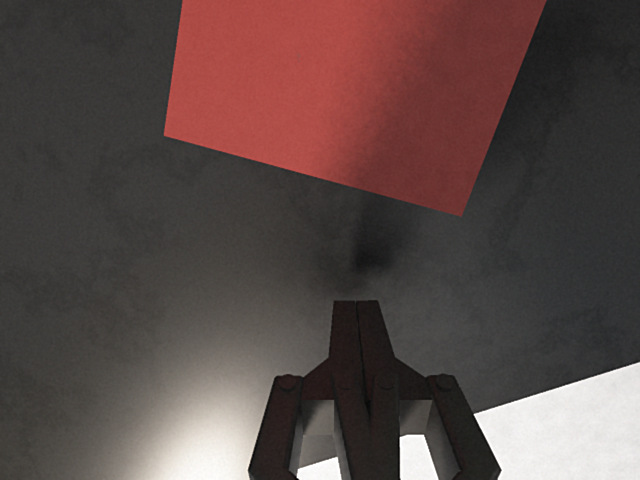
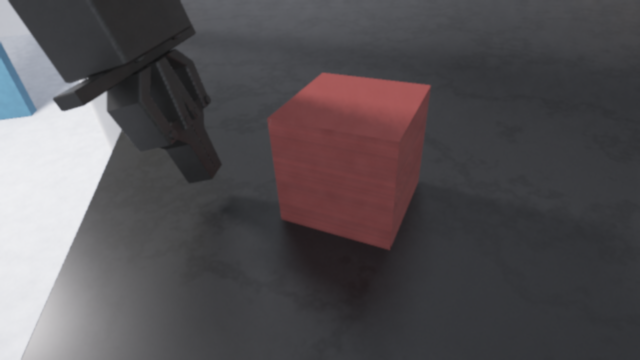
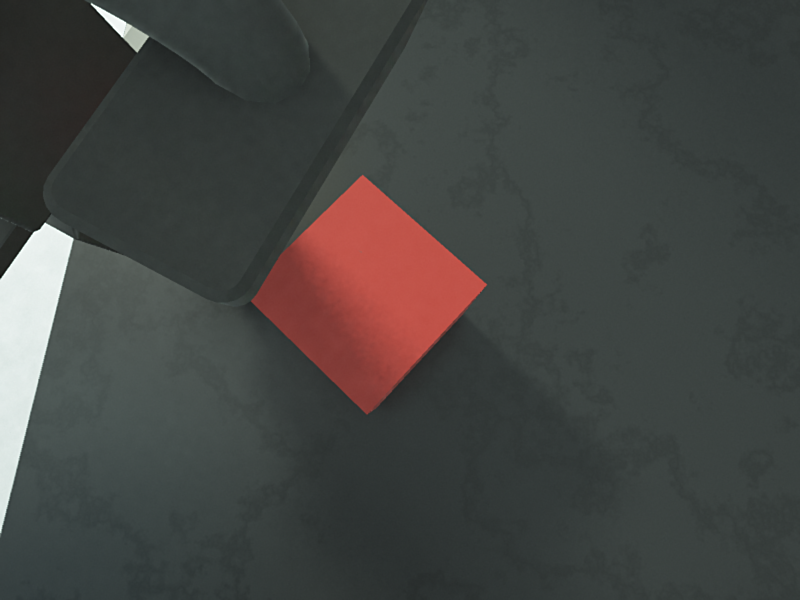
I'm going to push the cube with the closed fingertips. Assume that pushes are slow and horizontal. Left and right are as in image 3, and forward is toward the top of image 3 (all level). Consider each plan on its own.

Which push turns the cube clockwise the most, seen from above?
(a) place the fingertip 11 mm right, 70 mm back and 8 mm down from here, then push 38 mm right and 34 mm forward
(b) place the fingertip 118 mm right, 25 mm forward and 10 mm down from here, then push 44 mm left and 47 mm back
(a)

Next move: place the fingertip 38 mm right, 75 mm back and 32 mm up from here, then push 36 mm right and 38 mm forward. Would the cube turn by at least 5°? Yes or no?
No

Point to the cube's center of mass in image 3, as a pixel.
(370, 304)
